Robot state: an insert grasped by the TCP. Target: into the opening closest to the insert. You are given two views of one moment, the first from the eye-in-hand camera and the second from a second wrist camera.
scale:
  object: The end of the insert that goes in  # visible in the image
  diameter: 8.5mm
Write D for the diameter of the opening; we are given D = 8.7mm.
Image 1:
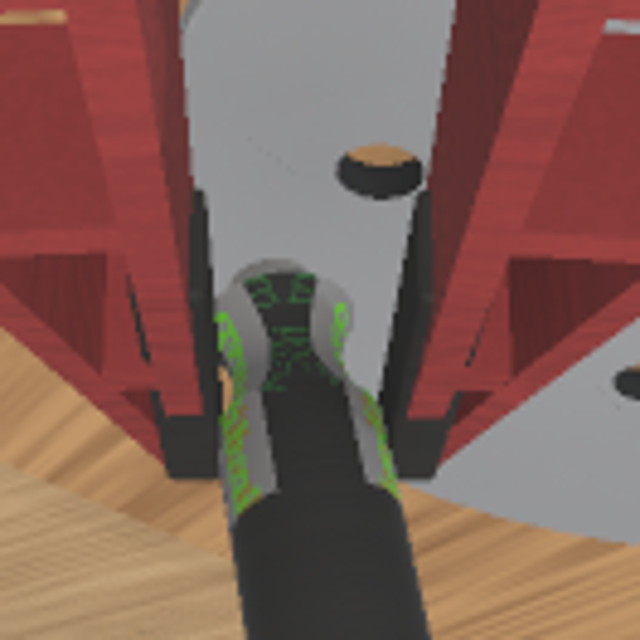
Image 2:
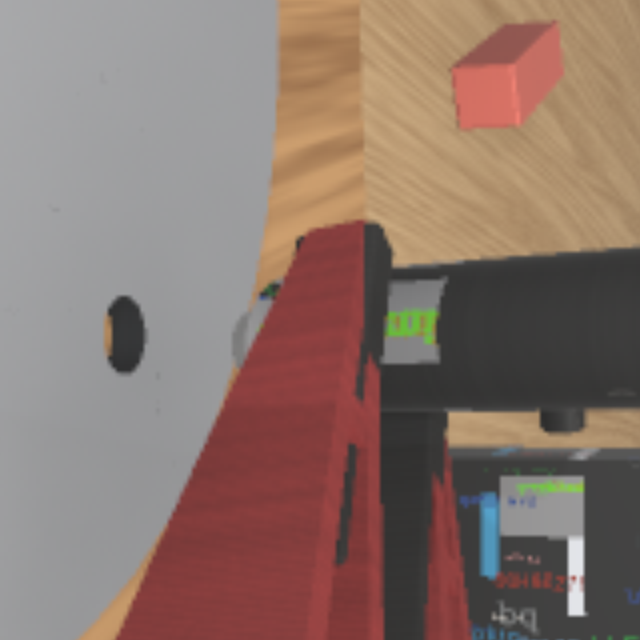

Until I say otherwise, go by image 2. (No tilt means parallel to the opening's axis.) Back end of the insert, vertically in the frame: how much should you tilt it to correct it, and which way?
1.7°, down
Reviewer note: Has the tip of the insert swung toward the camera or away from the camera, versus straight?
The tip has swung 13.3° away from the camera.
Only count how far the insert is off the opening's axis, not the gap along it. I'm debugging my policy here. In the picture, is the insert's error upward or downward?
Downward
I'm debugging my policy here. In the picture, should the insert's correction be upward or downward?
Upward
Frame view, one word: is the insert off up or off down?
down
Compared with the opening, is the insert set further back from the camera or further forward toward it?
Further back
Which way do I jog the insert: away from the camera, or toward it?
toward
